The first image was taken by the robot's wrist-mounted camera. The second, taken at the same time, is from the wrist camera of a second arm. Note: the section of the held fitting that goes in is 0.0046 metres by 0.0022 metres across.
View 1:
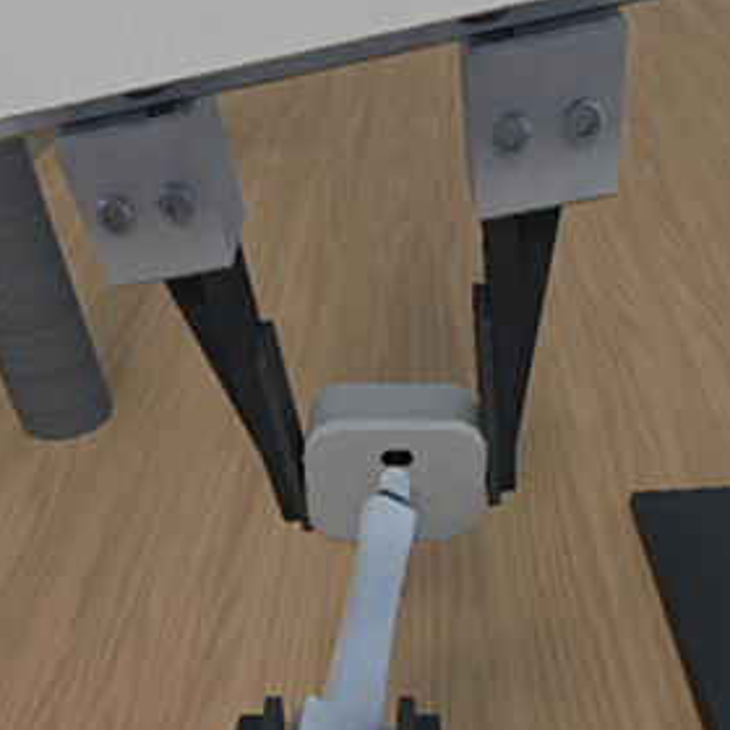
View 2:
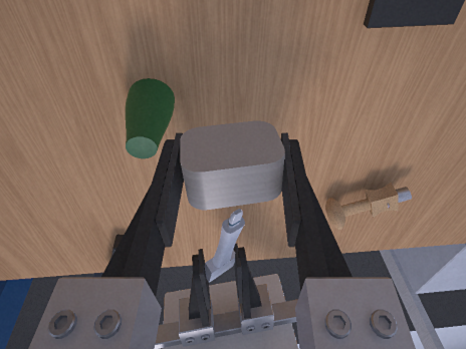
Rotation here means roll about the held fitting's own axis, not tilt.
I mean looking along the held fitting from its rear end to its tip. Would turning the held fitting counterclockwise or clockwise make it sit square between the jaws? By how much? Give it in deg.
26 degrees counterclockwise

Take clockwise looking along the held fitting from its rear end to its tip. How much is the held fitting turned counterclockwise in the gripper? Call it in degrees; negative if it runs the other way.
-26

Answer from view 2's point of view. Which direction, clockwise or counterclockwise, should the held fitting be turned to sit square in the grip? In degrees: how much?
26 degrees clockwise

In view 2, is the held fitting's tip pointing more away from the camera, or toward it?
Toward

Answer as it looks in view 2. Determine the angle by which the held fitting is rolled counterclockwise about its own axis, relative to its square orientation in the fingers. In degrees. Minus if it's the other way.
26

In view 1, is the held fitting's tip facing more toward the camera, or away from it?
Away
